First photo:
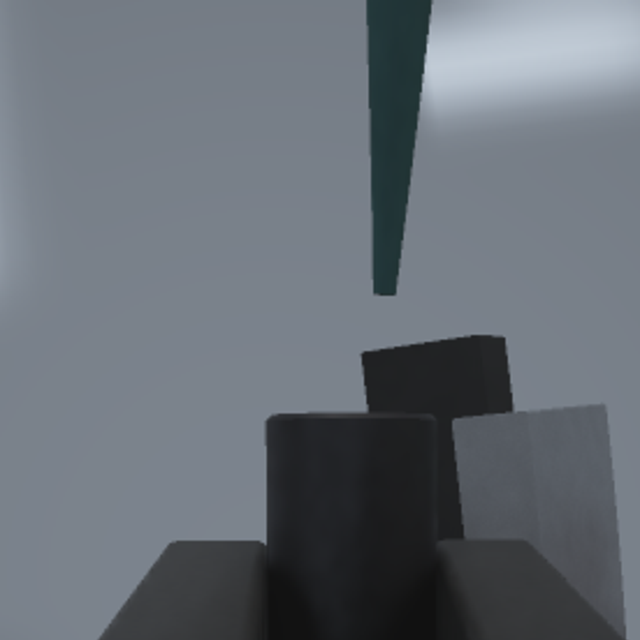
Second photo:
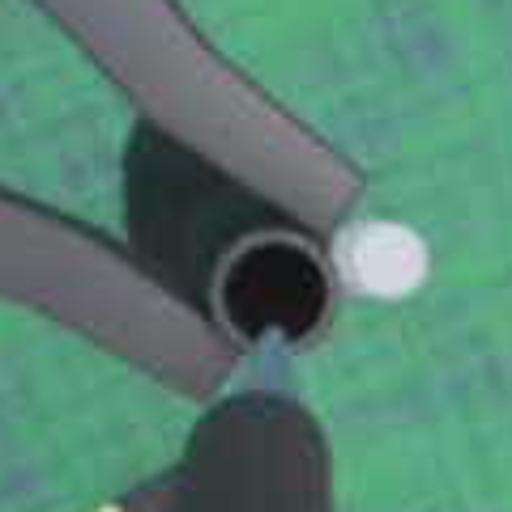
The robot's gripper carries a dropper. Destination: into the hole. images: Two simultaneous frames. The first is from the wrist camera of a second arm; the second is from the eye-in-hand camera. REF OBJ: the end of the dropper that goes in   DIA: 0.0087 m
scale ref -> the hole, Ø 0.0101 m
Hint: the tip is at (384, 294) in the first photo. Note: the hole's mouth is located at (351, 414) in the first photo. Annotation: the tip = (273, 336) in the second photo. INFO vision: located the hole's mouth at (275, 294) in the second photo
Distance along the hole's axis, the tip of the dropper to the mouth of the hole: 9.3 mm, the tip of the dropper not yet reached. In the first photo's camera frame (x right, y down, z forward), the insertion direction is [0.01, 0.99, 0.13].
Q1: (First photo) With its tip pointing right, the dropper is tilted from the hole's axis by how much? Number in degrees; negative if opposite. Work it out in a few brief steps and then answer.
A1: Tip at (384, 294)
10 mm back along its center line: (391, 167)
If it were straight, that would be at (382, 169)
The difference has a component of 9.0 px right
At about 13.04 px/mm, that's 9.0 / 13.04 = 0.7 mm
Its tail end leans asin(0.7 / 10) = 4° that way, so its tip points left
So: -4

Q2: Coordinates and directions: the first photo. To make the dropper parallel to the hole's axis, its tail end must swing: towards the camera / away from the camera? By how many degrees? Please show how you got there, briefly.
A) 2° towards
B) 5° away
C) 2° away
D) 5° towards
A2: Tip at (384, 294)
10 mm back along its center line: (391, 167)
If it were straight, that would be at (382, 169)
The difference has a component of 2.5 px towards the camera
At about 3.21 px/mm, that's 2.5 / 3.21 = 0.8 mm
Its tail end leans asin(0.8 / 10) = 5° that way, so its tip points away from the camera
So: B

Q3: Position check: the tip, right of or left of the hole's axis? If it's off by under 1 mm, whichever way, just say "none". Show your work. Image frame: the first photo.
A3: Tip at (384, 294), hole at (351, 414)
Gap along the axis ≈ 9.3 mm
Pushed straight in, it lands at (385, 414)
Its miss has a component of 34.0 px right
Scale that way ≈ 13.2 px/mm
Offset = 34.0 / 13.2 = 2.6 mm
So: right

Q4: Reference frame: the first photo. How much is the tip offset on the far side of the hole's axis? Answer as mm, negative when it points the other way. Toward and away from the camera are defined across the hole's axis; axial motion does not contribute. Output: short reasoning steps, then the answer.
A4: Tip at (384, 294), hole at (351, 414)
Gap along the axis ≈ 9.3 mm
Pushed straight in, it lands at (385, 414)
Its miss has a component of 0.3 px away from the camera
Scale that way ≈ 0.32 px/mm
Offset = 0.3 / 0.32 = 0.9 mm
So: 0.9
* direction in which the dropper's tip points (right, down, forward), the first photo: [-0.05, 0.98, 0.21]
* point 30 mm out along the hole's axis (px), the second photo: (306, 346)
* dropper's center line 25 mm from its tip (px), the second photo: (266, 389)
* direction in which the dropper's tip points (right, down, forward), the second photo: [0.13, -0.31, 0.94]
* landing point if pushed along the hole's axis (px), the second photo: (265, 320)

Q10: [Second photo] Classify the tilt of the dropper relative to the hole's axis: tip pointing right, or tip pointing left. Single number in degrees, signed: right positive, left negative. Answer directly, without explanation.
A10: 6
